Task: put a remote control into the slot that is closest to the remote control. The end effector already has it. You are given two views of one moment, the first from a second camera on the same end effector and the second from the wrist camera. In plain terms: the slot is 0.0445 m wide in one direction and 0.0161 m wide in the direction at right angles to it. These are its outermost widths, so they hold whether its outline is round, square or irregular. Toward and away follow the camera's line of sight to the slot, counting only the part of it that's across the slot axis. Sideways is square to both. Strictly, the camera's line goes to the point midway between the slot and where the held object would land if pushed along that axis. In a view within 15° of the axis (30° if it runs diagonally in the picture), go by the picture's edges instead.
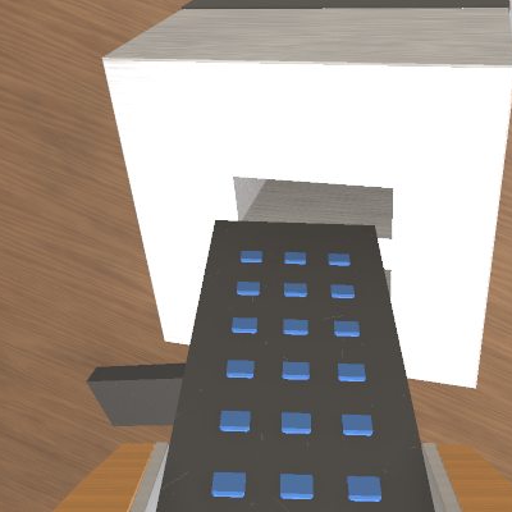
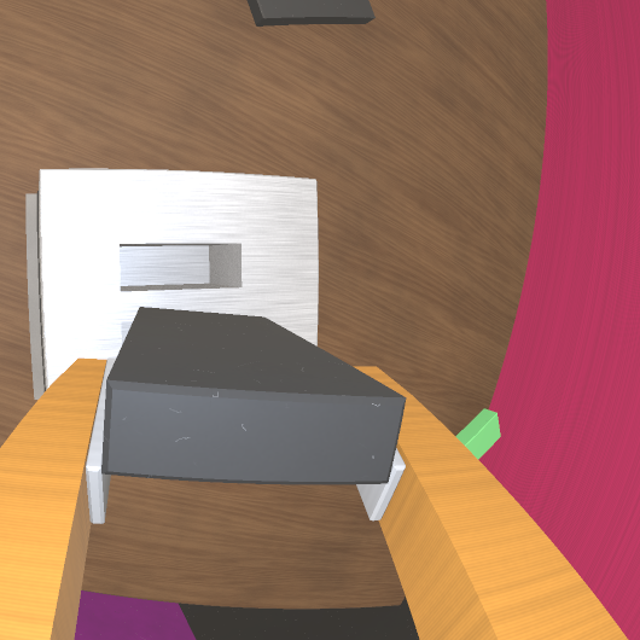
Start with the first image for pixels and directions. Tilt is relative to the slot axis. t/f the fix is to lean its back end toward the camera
false

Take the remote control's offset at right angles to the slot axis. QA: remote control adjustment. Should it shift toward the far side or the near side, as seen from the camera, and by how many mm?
Near side, 5.6 mm

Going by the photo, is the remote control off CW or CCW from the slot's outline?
It's off 6° CW.

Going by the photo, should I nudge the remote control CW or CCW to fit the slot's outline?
Nudge it 6° CCW.

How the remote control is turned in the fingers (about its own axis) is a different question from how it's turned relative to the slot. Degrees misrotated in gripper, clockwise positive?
+2°

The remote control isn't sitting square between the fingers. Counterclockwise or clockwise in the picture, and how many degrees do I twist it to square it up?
Counterclockwise, 2°

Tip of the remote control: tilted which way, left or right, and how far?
14° to the left

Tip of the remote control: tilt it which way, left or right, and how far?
14° to the right

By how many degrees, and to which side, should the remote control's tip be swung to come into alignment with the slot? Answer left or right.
14 degrees, right
